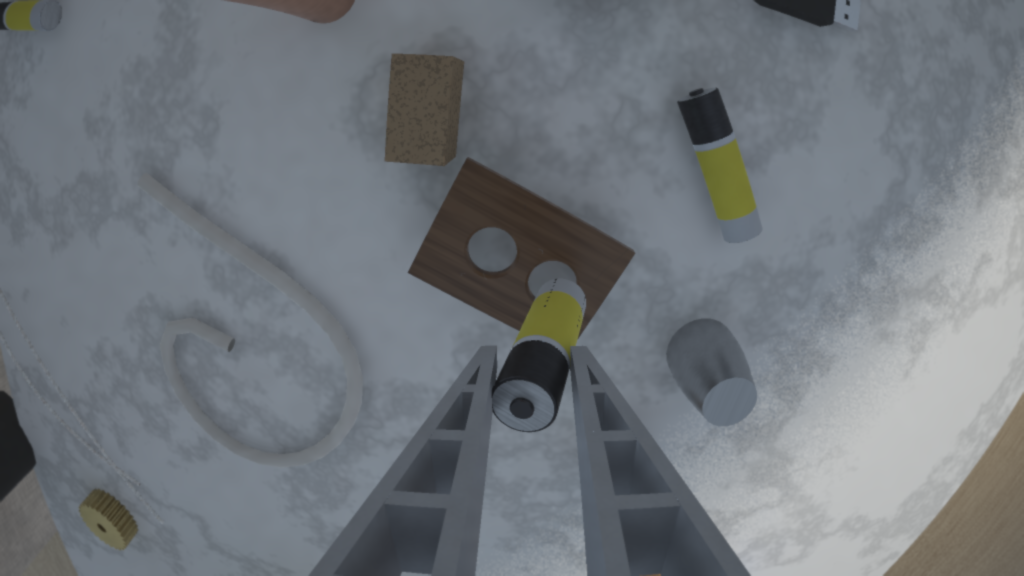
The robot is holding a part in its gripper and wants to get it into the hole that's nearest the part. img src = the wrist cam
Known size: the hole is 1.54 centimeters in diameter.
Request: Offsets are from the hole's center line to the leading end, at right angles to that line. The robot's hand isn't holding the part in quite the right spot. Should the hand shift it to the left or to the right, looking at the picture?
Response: It should shift it to the left.

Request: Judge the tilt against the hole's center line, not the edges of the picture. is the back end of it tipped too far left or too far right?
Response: left

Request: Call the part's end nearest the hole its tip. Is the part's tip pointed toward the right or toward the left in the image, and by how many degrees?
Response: Toward the right, 12°

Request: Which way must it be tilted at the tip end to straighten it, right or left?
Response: left
